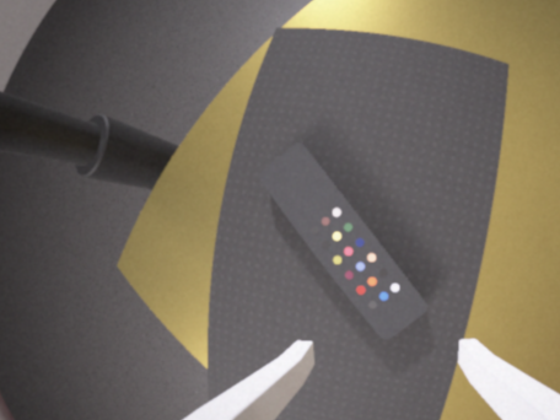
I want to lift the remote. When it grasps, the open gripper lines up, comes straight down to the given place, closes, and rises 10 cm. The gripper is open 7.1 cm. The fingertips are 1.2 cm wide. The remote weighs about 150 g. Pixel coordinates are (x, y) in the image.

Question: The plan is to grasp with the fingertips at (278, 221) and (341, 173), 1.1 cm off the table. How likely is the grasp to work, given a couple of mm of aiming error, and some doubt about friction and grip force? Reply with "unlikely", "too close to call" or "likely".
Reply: likely
